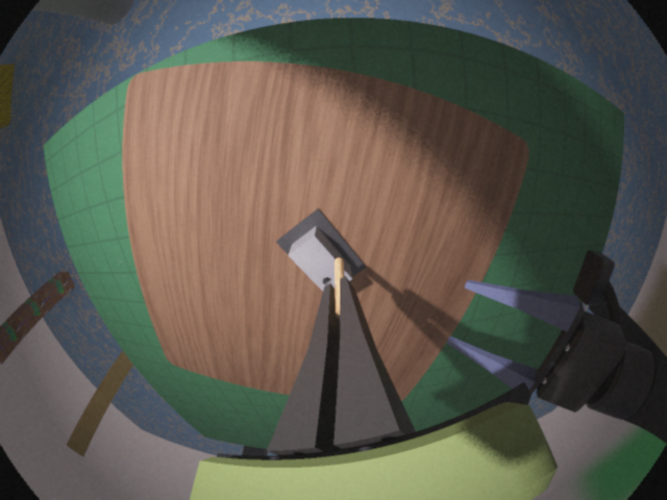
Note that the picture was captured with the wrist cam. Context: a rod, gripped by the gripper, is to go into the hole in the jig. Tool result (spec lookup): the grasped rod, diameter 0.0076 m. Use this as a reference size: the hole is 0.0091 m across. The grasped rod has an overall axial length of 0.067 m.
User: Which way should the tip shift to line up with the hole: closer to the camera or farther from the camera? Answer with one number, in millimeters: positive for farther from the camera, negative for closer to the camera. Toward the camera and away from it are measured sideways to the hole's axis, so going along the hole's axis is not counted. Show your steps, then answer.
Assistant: Tip at [339, 261], hole at [327, 281]
Gap along the axis ≈ 2.4 mm
Pushed straight in, it lands at [339, 260]
Its miss has a component of 20.9 px closer to the camera
Scale that way ≈ 0.97 px/mm
Offset = 20.9 / 0.97 = 21.5 mm
So: 21.5
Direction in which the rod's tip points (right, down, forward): [0.00, -0.44, 0.90]
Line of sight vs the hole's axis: 34°
